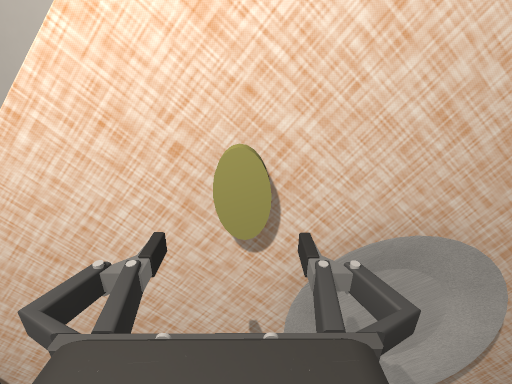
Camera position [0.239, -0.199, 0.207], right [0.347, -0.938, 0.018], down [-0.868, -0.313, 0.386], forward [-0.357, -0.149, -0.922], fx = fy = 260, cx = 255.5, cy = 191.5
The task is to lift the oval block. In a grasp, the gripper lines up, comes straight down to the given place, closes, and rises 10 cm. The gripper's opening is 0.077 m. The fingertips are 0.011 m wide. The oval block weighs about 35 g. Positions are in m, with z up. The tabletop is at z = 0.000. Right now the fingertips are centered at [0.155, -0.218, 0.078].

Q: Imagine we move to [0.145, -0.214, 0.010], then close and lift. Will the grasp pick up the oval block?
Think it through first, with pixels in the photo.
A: Open fingertips: [182, 203] and [274, 204]
Their height above the table: 0.010 m
Way in: clear.
The fingers overlap it by 0.003 m from their tips.
Width at the pads: 0.046 m
Once gripped, the pads press on it about 5° from head-on.
Weight: about 35 g
Center of mass: [242, 193], 0.008 m horizontally from the middle of where it's gripped
The pads can hold that.
Answer: Yes.
